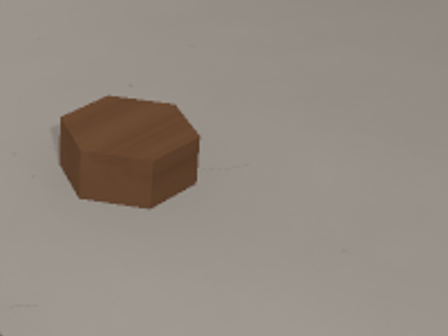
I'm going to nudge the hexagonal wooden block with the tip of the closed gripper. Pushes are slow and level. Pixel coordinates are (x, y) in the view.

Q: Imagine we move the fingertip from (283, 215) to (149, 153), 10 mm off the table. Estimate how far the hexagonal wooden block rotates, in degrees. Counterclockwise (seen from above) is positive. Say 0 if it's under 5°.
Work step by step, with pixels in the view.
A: In the view, it goes mostly left.
The center of mass is at (128, 150). Projected to the push's height, it's at (128, 143).
The push's line passes through the center of mass.
Pushing left, through the center of mass, slides it with almost no turn.
Answer: 0
